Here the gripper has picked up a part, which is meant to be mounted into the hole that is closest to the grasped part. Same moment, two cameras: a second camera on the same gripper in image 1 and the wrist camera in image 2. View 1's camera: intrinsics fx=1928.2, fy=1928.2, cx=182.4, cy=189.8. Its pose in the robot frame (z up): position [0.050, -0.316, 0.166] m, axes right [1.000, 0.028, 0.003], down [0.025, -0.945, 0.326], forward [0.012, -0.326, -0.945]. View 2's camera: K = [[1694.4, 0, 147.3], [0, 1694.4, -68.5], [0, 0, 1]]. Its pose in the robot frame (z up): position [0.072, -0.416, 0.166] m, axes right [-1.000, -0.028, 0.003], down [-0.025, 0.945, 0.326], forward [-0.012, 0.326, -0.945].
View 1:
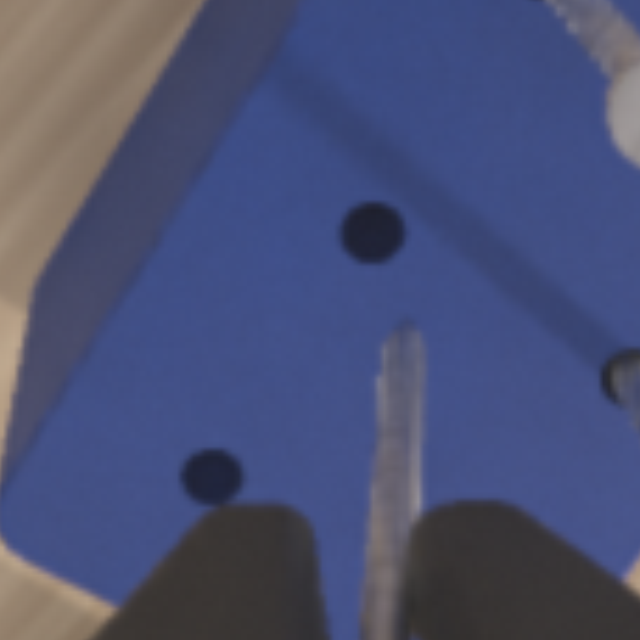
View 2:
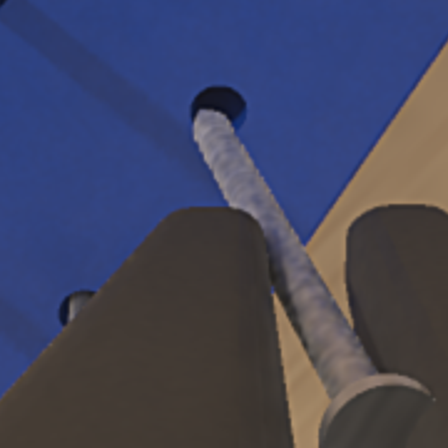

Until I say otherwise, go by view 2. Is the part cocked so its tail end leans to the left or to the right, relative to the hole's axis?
right

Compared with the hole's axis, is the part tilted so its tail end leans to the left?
no

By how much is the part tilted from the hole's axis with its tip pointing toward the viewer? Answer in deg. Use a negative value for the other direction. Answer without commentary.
-6

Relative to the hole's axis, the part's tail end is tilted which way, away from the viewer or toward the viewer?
toward

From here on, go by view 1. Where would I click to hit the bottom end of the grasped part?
(406, 318)

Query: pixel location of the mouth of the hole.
(372, 233)

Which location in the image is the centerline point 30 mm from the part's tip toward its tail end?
(387, 616)

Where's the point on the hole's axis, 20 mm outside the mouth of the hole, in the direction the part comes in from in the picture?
(406, 356)

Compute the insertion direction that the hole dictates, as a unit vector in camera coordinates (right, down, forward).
[0.00, -0.33, 0.95]

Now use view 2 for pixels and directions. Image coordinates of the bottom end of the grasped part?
(201, 111)

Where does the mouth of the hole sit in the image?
(218, 111)

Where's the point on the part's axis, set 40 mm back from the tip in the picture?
(337, 356)

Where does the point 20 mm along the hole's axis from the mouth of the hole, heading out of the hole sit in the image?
(231, 239)

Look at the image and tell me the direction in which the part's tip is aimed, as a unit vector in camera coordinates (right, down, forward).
[-0.14, -0.21, 0.97]

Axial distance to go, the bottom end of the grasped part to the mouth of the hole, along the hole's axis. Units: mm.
7 mm

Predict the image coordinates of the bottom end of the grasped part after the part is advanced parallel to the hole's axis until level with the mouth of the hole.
(198, 73)

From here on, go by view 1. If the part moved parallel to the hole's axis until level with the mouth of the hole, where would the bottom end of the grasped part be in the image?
(394, 278)

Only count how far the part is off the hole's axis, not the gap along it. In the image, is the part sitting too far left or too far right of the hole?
Right

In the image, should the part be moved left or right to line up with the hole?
Left
